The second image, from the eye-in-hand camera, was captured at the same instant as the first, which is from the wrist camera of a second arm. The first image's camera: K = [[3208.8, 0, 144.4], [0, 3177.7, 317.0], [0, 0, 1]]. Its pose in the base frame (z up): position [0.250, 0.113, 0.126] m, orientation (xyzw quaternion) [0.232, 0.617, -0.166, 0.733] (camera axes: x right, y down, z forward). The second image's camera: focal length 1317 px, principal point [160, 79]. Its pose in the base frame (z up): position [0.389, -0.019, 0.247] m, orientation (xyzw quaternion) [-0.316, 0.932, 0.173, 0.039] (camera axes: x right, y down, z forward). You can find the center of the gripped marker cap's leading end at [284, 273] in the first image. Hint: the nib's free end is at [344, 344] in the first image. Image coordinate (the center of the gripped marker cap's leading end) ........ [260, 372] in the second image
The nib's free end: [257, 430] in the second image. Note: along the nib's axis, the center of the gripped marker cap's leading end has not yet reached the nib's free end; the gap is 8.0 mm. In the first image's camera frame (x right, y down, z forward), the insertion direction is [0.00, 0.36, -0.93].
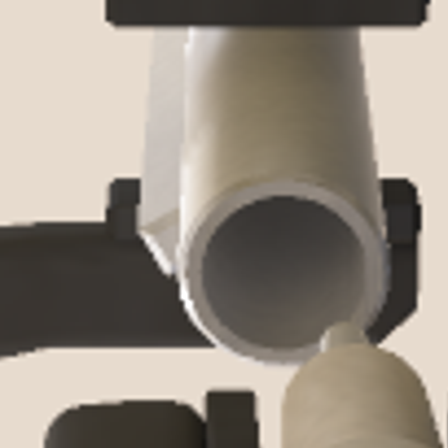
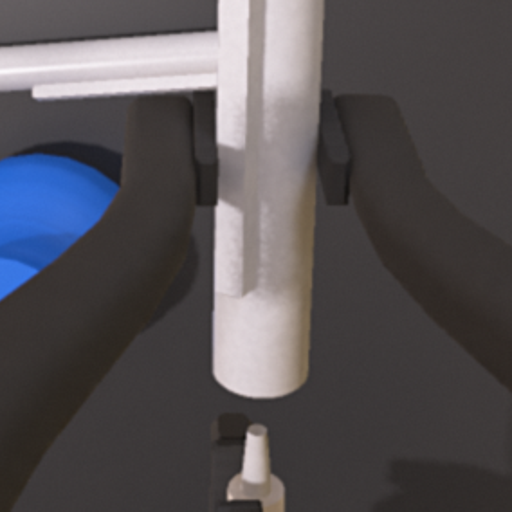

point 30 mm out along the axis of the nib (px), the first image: [308, 117]
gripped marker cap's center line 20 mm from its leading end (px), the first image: [277, 125]
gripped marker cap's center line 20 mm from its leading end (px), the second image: [265, 178]
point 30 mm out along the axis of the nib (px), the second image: [262, 150]
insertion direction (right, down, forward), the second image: [0.01, 0.93, 0.37]
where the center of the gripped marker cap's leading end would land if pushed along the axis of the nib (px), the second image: [258, 443]
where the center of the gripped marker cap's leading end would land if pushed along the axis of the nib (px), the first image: [292, 343]
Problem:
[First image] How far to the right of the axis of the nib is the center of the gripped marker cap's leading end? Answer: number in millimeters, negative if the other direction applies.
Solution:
-2
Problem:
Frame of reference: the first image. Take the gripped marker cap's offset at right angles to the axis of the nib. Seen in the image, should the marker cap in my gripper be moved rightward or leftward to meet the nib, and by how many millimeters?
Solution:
Rightward, 2 mm
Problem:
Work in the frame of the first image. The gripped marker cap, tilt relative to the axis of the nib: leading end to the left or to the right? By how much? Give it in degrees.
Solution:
1.5° left
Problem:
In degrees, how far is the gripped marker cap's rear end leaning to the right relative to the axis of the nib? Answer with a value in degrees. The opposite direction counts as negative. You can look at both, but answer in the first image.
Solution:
1.5
